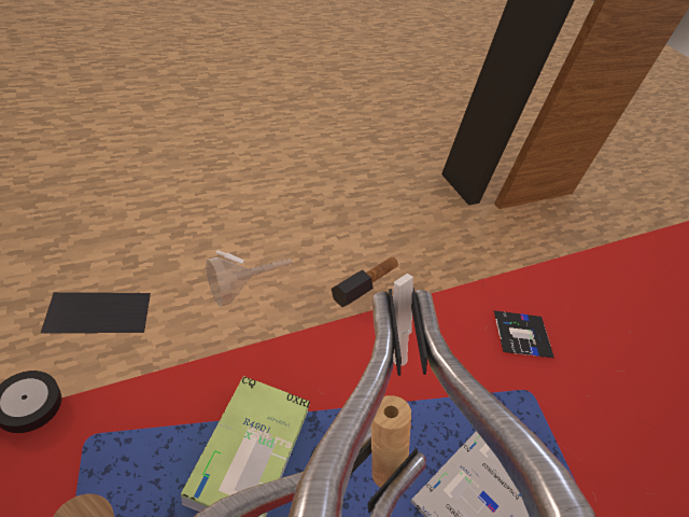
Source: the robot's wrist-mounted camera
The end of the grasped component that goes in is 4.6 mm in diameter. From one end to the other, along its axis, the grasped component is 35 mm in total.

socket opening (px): [391, 411]
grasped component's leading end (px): [400, 360]
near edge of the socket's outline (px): [390, 418]
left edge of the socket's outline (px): [383, 411]
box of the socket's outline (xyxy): [383, 405, 398, 418]
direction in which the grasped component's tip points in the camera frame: [0.04, 0.80, 0.60]
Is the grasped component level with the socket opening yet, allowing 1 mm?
no
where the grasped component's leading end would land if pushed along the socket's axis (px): [398, 400]
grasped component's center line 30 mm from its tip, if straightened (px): [402, 292]
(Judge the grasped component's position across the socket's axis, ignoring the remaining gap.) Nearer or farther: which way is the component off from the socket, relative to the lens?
Farther
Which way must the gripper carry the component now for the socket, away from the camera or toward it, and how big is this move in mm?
Toward the camera, 4.9 mm.
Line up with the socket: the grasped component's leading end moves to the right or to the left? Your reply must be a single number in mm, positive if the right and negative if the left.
-2.5
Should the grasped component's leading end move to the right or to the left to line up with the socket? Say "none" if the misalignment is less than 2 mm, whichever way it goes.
left
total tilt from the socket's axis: 0 deg
